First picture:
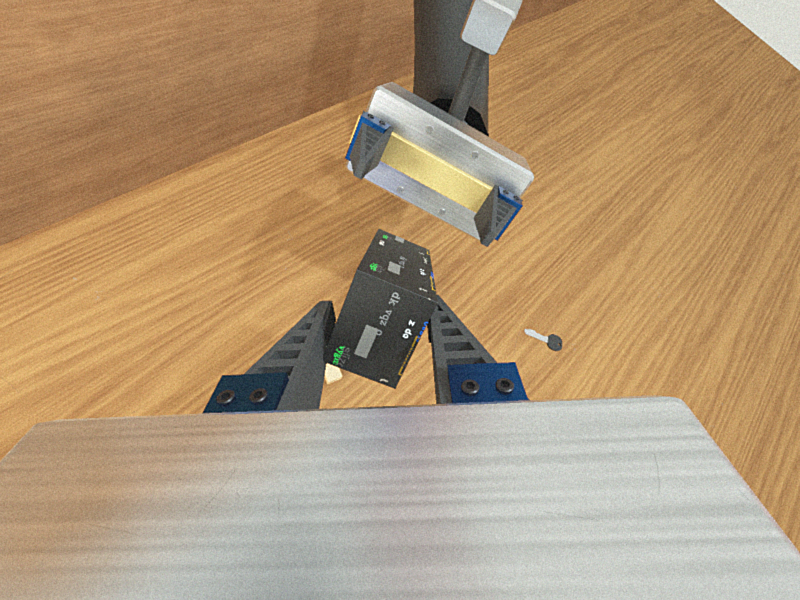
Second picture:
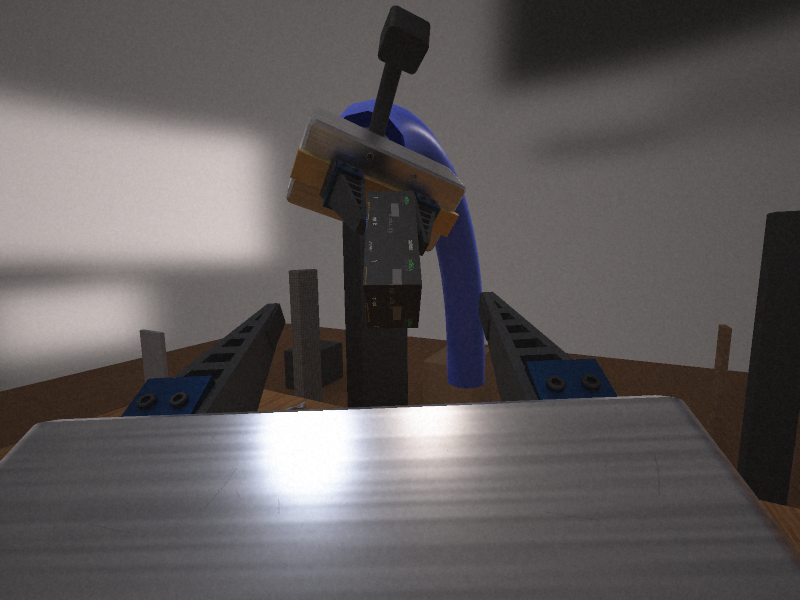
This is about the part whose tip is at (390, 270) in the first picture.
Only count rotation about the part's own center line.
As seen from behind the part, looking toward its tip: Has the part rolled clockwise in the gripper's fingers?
Yes
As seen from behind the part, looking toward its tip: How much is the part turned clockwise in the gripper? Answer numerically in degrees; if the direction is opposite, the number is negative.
26
